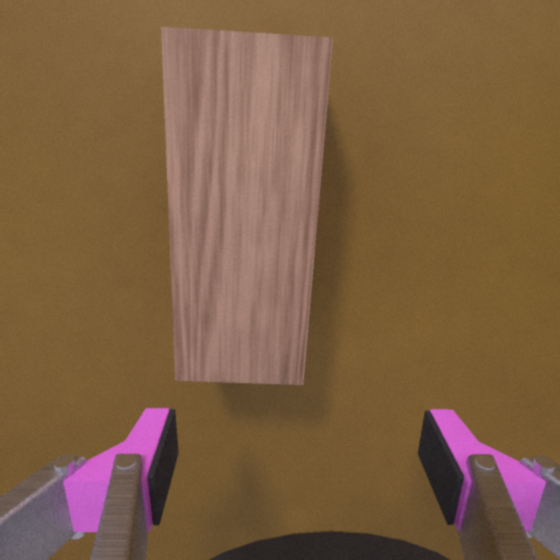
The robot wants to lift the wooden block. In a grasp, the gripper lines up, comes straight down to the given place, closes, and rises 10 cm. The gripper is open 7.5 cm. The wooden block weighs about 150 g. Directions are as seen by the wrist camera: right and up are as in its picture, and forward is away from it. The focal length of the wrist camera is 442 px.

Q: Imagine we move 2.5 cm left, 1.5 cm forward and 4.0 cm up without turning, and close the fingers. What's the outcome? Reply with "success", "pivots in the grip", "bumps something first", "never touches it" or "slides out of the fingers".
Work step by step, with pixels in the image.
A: Open fingertips: (113, 297) and (333, 300)
Their height above the table: 4.6 cm
Way in: clear.
The fingers overlap it by 0.4 cm from their tips.
Width at the pads: 4.7 cm
Once gripped, the pads press on it about 5° from head-on.
Weight: about 150 g
Center of mass: (247, 214), 2.5 cm horizontally from the middle of where it's gripped
The pads can hold that.
Answer: success

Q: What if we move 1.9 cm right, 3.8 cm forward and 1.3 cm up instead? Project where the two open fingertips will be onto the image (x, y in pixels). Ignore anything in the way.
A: (247, 365) and (437, 366)

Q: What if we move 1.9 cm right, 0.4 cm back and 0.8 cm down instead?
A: (238, 462) and (488, 463)
